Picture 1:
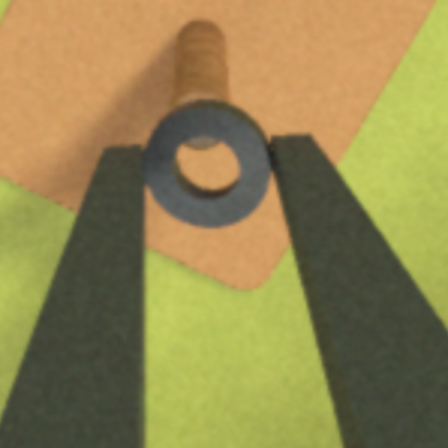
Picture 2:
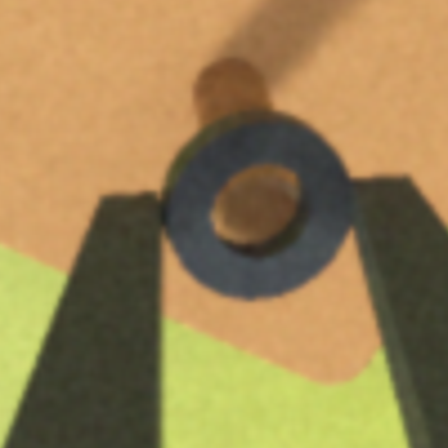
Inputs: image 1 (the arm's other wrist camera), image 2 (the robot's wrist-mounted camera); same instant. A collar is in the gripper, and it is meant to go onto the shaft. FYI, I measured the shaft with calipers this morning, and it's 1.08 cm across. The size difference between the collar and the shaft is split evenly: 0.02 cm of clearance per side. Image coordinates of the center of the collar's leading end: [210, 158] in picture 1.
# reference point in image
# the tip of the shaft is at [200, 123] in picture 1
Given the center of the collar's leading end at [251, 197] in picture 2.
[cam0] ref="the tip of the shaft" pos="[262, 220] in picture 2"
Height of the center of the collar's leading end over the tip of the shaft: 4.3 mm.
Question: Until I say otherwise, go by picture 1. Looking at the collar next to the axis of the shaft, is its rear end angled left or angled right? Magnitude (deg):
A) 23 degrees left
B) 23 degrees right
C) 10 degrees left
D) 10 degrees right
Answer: C
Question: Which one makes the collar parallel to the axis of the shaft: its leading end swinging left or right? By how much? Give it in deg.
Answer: 10 degrees left
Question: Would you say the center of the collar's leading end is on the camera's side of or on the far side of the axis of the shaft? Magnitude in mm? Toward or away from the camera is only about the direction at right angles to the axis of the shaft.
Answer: 4.7 mm to the far side
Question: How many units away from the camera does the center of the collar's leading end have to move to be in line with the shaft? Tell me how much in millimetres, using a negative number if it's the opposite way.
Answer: -4.7
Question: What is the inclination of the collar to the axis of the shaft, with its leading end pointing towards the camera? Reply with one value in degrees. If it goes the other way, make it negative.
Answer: 0
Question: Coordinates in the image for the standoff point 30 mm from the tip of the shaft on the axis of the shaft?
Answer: [199, 196]
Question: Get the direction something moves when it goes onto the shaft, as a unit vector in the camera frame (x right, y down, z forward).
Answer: [0.02, -0.26, 0.96]
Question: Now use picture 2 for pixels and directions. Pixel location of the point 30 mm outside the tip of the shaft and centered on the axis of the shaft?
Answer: [293, 337]
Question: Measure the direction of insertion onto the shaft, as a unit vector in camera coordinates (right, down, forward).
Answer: [-0.07, -0.26, 0.96]
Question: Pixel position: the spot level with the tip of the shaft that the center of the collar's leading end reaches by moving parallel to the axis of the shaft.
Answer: [248, 183]
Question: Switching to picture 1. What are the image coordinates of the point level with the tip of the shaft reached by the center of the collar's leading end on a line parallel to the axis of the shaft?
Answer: [210, 148]
